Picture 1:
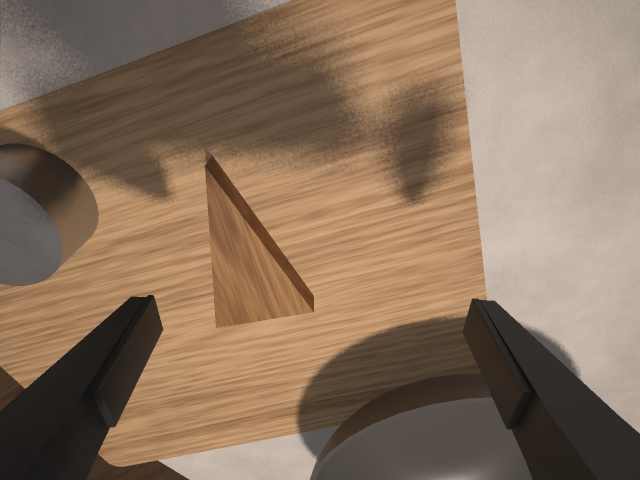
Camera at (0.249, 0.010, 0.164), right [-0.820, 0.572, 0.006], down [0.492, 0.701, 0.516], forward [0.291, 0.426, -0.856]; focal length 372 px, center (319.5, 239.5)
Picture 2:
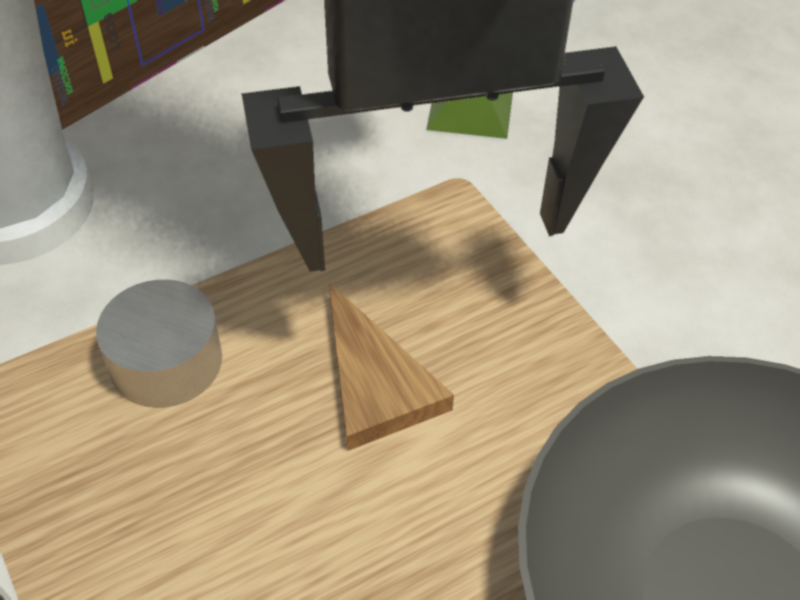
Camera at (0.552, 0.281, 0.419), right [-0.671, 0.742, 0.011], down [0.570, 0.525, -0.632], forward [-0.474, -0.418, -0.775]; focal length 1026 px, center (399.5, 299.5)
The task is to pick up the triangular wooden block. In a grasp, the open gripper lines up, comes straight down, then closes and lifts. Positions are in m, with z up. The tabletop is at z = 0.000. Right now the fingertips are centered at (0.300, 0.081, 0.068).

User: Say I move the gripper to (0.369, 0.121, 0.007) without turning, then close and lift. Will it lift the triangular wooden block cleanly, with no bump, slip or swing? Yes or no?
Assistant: No

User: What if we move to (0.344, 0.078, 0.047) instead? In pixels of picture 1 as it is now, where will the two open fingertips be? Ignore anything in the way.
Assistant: (101, 317) and (350, 320)

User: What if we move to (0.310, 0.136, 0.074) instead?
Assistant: (241, 416) and (502, 417)

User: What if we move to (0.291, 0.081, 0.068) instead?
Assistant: (179, 299) and (492, 303)

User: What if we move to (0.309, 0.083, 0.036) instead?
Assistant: (177, 271) and (424, 274)
